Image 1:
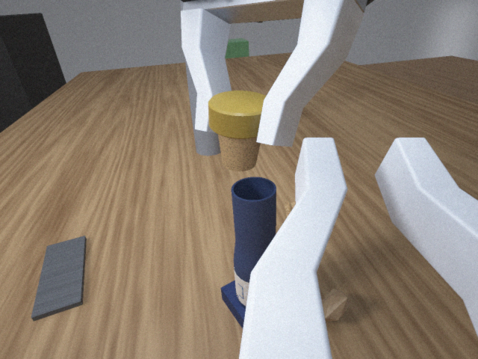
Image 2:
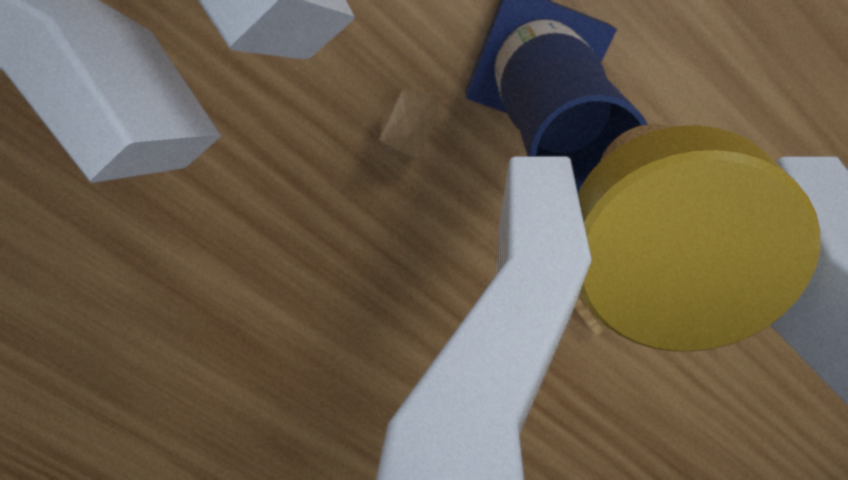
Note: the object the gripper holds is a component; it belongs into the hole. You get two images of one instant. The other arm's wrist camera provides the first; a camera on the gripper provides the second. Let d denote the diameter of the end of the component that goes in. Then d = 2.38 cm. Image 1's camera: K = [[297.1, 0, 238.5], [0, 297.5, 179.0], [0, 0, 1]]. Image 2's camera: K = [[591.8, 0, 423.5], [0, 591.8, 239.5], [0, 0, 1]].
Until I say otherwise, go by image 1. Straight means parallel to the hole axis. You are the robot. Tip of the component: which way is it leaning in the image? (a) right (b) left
b
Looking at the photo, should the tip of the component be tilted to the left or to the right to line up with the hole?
To the right.
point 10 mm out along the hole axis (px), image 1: (253, 173)
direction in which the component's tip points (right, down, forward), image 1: [-0.02, 0.82, 0.58]
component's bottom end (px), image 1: (239, 162)
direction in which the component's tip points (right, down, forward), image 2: [0.15, -0.46, 0.87]
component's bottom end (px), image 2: (649, 172)
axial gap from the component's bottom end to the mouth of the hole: 16.7 mm
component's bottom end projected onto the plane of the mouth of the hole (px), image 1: (240, 186)
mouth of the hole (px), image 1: (253, 188)
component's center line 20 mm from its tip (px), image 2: (670, 215)
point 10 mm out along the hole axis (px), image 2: (600, 171)
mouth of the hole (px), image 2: (590, 154)
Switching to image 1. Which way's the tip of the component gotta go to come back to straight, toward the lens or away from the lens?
Toward
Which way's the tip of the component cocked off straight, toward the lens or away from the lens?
Away
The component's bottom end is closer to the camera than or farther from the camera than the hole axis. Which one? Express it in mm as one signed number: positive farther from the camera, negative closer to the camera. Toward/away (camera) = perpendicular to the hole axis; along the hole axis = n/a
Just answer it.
2.9
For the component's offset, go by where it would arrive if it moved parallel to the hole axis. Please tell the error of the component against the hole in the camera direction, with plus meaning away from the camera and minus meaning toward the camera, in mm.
+2.9 mm
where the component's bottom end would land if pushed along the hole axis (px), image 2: (627, 144)
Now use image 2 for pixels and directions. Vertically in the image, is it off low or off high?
High
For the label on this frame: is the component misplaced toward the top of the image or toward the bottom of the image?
Top
